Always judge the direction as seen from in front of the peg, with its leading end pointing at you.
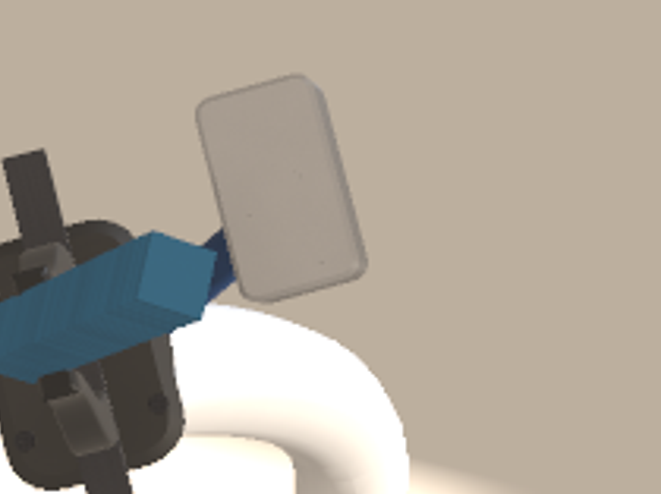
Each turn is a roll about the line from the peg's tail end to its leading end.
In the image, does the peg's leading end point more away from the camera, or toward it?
Toward
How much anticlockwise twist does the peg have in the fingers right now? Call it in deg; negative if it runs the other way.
-29.3
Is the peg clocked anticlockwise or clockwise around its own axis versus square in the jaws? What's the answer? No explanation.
Clockwise
